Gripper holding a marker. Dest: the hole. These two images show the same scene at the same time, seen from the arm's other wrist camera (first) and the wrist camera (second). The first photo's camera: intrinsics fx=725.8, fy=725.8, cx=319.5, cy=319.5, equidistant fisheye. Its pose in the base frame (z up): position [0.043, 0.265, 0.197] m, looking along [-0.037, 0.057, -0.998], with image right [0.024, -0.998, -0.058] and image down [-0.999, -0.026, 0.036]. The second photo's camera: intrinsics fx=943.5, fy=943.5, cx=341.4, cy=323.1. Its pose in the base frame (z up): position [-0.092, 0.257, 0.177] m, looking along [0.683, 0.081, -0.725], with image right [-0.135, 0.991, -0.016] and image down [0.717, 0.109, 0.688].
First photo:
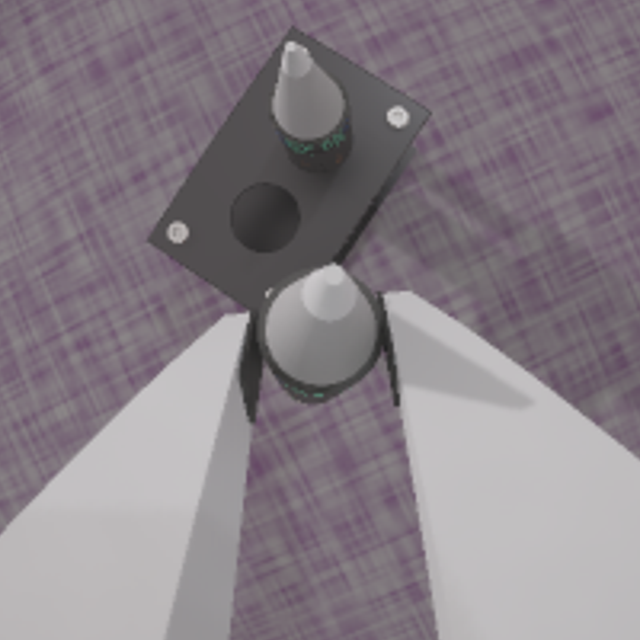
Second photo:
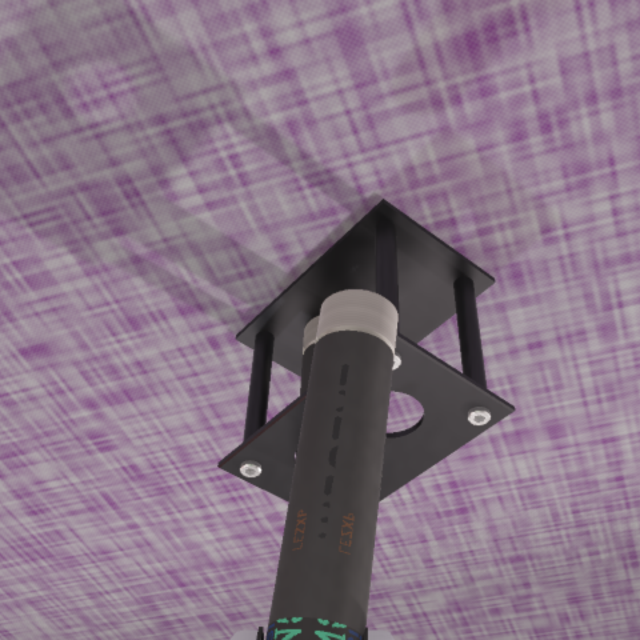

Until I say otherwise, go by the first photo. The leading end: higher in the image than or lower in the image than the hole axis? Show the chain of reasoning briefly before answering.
Leading end at [311, 370], hole at [265, 217]
Gap along the axis ≈ 3.1 mm
Pushed straight in, it lands at [312, 369]
Its miss has a component of 152.1 px toward the bottom of the picture
Scale that way ≈ 4.7 px/mm
Offset = 152.1 / 4.7 = 32.4 mm
So: lower
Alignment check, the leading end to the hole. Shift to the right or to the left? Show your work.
Leading end at [311, 370], hole at [265, 217]
Gap along the axis ≈ 3.1 mm
Pushed straight in, it lands at [312, 369]
Its miss has a component of 48.0 px to the right
Scale that way ≈ 4.68 px/mm
Offset = 48.0 / 4.68 = 10.3 mm
So: left
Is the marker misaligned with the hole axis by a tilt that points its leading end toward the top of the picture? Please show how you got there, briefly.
Leading end at [311, 370]
50 mm back along its center line: [317, 347]
If it were straight, that would be at [287, 408]
The difference has a component of 60.1 px toward the top of the picture
At about 7.07 px/mm, that's 60.1 / 7.07 = 8.5 mm
Its tail end leans asin(8.5 / 50) = 10° that way, so its leading end points toward the bottom of the picture
So: no
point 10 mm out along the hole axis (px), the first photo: [258, 212]
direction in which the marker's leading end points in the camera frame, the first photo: [-0.03, 0.13, 0.99]
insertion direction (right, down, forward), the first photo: [0.06, -0.04, 1.00]
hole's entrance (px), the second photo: [388, 415]
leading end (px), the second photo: [359, 310]
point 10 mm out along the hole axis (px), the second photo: [389, 452]
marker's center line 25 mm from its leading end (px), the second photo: [344, 424]
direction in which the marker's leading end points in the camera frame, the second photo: [0.12, -0.79, 0.60]
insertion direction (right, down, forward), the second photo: [0.02, -0.69, 0.73]
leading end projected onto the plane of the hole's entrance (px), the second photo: [359, 299]
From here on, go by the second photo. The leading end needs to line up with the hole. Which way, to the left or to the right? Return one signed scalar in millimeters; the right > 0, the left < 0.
+5.5
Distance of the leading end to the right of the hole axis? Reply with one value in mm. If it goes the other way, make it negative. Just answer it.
-5.5
